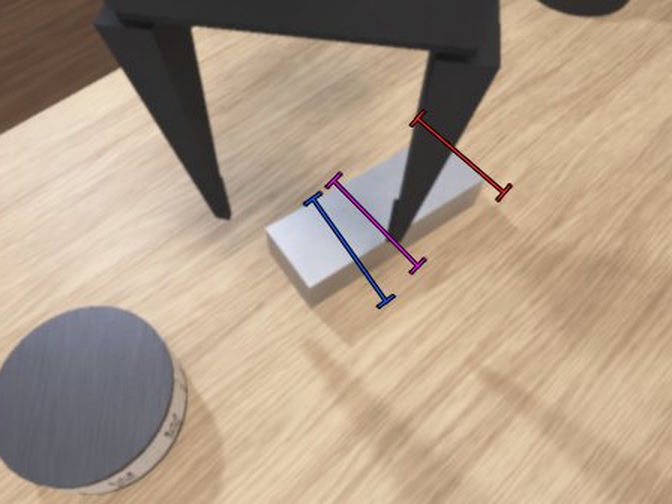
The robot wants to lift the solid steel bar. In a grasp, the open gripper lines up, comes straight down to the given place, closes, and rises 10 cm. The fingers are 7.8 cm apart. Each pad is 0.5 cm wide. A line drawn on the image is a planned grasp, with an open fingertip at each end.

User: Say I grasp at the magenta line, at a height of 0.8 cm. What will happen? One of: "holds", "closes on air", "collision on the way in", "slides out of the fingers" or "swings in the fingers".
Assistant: holds
